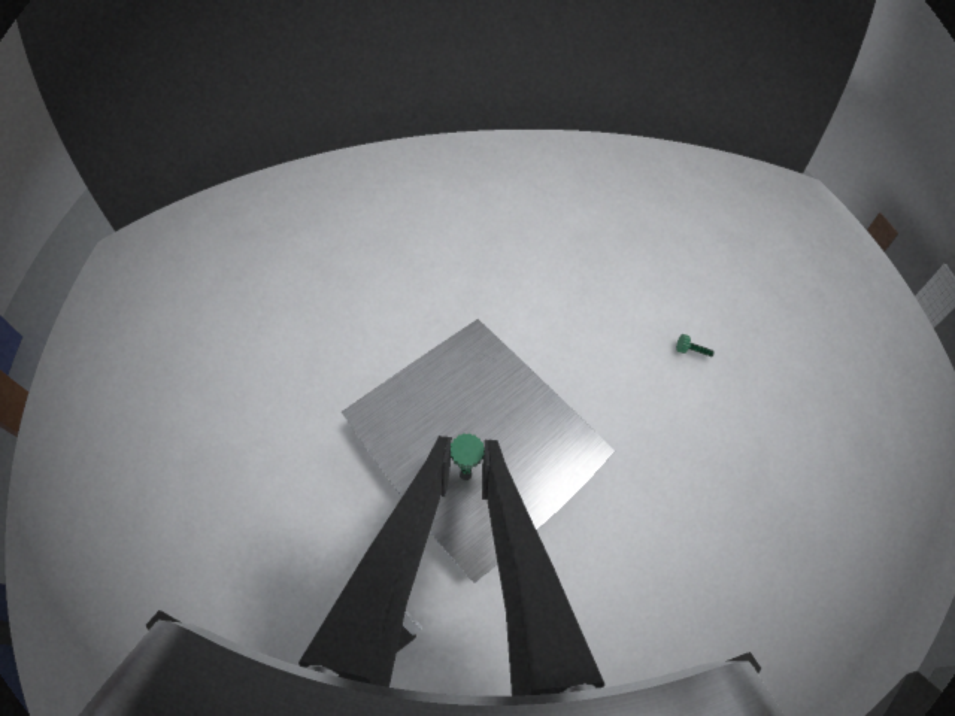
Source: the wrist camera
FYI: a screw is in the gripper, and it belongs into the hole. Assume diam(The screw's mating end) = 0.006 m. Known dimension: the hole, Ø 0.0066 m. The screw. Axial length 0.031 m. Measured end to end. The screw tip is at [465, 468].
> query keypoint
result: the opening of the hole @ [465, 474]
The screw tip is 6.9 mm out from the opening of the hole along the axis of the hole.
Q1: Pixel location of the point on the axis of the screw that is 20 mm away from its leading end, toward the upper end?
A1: [466, 456]

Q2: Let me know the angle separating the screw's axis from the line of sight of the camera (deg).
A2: 15

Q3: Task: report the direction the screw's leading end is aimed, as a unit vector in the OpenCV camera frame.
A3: [-0.05, 0.55, 0.84]

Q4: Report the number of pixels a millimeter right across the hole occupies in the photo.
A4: 2.0

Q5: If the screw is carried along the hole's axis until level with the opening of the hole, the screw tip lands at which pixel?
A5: [466, 471]

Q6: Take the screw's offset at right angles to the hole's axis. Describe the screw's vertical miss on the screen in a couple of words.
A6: Too far up

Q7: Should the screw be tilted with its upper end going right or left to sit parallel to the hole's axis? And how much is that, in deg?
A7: 1° left

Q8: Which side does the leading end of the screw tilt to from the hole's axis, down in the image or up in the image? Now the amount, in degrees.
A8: 2° down
